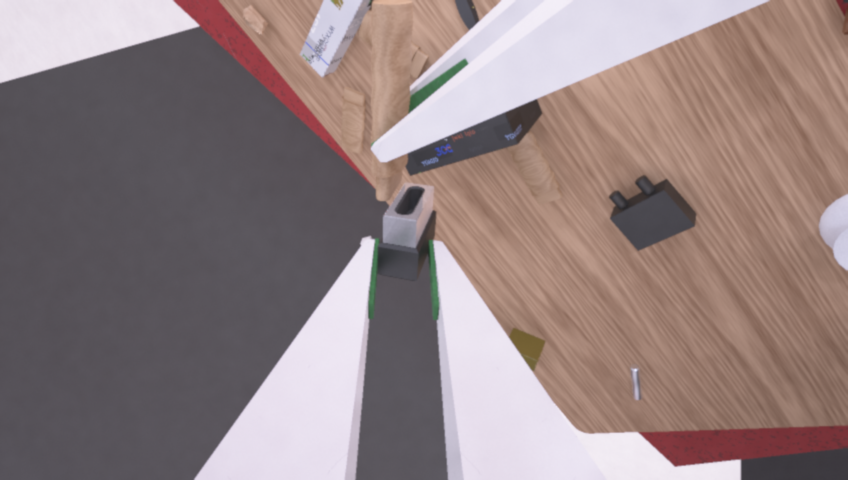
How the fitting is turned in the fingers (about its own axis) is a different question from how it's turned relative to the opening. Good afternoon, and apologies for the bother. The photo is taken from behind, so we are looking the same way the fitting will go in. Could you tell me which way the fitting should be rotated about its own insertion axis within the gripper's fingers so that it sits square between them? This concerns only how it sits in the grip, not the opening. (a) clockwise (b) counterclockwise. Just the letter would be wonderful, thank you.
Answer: b
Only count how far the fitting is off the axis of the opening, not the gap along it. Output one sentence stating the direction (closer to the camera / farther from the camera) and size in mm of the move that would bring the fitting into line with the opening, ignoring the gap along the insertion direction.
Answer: Move it 3.8 mm closer to the camera.
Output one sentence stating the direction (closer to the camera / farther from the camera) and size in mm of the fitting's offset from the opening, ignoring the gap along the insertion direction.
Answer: The fitting is 3.8 mm farther from the camera.
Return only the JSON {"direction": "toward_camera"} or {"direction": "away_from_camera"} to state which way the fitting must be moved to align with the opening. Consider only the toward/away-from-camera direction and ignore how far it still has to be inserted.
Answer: {"direction": "toward_camera"}
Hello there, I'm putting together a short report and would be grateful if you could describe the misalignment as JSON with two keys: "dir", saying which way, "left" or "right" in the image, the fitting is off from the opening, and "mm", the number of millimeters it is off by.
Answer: {"dir": "left", "mm": 7.5}
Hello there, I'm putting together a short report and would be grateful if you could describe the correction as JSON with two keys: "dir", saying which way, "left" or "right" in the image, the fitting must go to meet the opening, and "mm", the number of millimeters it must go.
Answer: {"dir": "right", "mm": 7.5}
